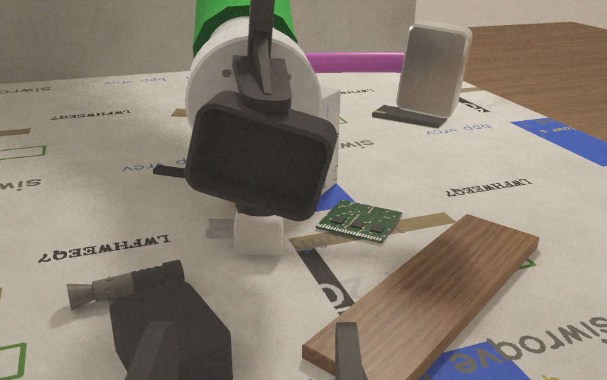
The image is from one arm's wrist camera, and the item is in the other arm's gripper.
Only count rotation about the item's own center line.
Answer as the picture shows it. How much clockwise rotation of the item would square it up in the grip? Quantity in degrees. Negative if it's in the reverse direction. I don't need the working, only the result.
-9
